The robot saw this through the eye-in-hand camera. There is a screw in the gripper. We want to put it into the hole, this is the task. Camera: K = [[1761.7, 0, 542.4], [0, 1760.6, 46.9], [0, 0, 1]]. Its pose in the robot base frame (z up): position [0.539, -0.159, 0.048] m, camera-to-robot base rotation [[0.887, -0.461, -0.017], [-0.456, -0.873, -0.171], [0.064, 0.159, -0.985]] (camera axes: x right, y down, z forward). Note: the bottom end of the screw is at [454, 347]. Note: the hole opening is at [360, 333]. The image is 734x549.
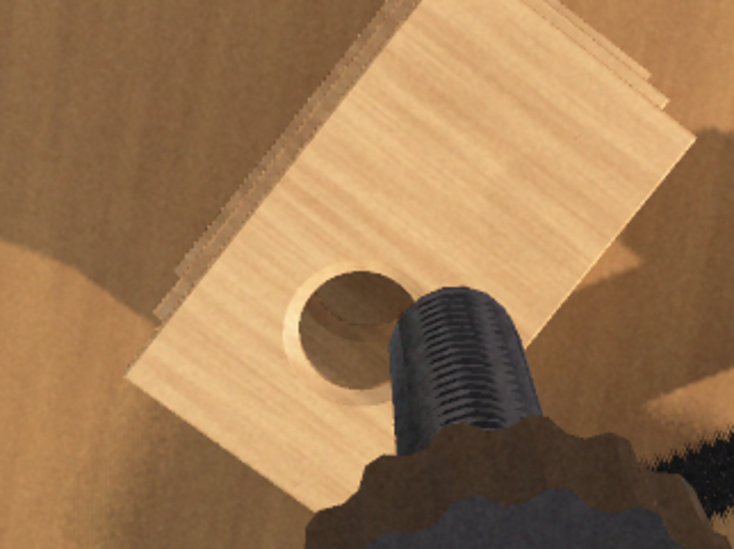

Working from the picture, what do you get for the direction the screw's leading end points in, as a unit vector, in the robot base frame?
[-0.04, 0.02, -1.00]
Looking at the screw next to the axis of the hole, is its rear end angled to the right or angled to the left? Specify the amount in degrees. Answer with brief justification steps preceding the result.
Leading end at [454, 347]
50 mm back along its center line: [487, 524]
If it were straight, that would be at [462, 526]
The difference has a component of 24.9 px to the right
At about 10.88 px/mm, that's 24.9 / 10.88 = 2.3 mm
Its rear end leans asin(2.3 / 50) = 3° that way, so its leading end points to the left
So: 3 degrees right
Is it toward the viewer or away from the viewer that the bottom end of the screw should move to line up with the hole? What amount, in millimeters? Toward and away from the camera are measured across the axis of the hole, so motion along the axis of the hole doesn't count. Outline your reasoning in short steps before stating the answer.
Leading end at [454, 347], hole at [360, 333]
Gap along the axis ≈ 33.8 mm
Pushed straight in, it lands at [451, 268]
Its miss has a component of 68.4 px toward the viewer
Scale that way ≈ 6.94 px/mm
Offset = 68.4 / 6.94 = 9.9 mm
So: 9.9 mm away
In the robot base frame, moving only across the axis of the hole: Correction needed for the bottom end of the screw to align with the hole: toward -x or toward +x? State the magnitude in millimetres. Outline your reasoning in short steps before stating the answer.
Move to the right ≈ -12.2 mm, along [0.86, -0.50, 0.00]
Move away from the viewer ≈ 9.9 mm, along [-0.50, -0.86, 0.00]
x: -12.2 × 0.86 + 9.9 × -0.5 = -15.4 mm
So: 15.4 mm -x
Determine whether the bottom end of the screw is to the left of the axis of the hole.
no
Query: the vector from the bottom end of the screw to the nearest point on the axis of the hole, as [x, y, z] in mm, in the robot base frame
[-15.5, -2.4, 0.0]
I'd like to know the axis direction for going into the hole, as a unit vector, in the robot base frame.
[0.00, 0.00, -1.00]
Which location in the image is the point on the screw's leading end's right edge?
[514, 348]
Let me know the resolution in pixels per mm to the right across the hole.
7.2
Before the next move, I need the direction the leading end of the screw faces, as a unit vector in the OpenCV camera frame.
[-0.11, -0.16, 0.98]
